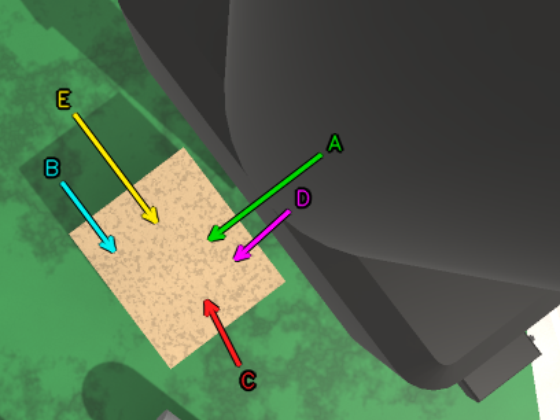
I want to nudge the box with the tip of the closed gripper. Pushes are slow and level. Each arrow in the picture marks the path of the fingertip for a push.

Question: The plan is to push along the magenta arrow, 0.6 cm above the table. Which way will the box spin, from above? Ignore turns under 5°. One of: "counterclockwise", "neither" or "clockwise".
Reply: clockwise
